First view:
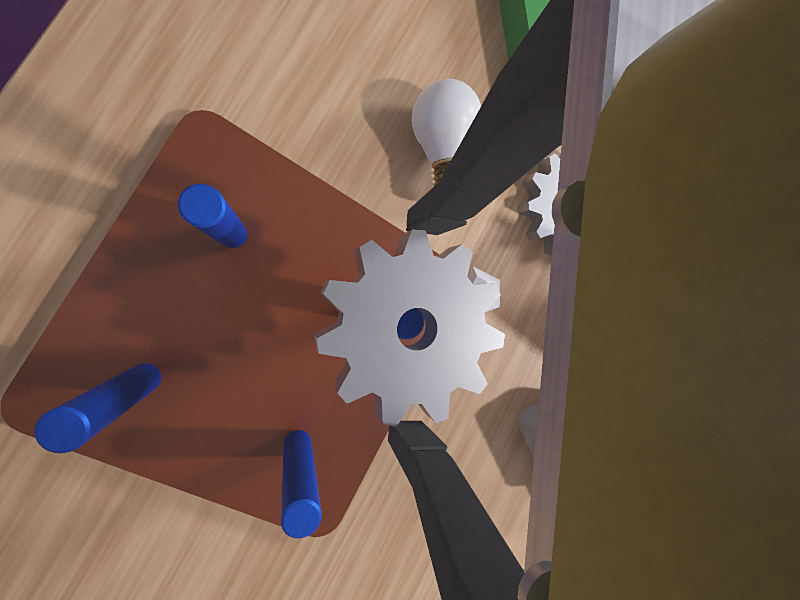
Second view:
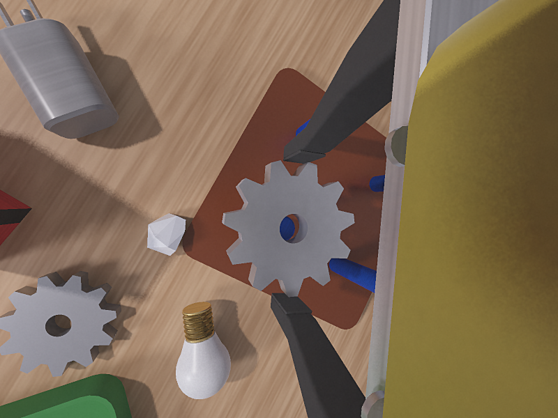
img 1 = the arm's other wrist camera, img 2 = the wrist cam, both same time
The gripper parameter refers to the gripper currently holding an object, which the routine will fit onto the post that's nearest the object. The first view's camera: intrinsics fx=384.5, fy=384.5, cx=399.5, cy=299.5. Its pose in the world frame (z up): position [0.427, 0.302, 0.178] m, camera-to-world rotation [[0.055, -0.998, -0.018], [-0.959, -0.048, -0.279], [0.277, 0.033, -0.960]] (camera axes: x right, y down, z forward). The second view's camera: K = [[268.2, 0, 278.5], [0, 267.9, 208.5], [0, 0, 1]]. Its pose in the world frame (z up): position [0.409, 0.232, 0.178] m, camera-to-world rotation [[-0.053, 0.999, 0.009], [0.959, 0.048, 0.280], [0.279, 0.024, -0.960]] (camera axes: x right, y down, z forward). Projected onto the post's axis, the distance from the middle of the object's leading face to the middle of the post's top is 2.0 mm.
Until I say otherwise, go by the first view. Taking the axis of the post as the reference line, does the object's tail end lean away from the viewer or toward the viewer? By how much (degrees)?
0.0 degrees

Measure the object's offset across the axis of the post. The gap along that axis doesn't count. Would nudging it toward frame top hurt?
No

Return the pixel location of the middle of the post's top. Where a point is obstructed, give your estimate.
x=407, y=321

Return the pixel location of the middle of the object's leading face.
x=407, y=325

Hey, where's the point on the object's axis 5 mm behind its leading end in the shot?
x=412, y=327

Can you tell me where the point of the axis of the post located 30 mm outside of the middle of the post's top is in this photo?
x=446, y=332

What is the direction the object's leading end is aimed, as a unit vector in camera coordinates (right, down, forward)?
[-0.28, -0.03, 0.96]

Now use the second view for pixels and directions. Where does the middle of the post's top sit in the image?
x=283, y=228

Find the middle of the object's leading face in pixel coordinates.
x=286, y=226

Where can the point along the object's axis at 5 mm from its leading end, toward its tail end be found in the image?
x=290, y=227

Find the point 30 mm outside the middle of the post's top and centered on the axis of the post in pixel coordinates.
x=309, y=237

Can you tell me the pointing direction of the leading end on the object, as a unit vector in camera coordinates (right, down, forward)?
[-0.28, -0.03, 0.96]

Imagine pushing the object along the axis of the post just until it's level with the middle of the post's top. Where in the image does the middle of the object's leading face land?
x=284, y=225

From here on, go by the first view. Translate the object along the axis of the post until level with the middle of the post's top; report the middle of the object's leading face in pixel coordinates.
x=405, y=325

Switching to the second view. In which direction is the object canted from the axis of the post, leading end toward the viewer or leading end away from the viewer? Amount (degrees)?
0.0 degrees

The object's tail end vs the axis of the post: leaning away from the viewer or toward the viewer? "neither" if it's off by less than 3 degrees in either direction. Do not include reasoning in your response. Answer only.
neither
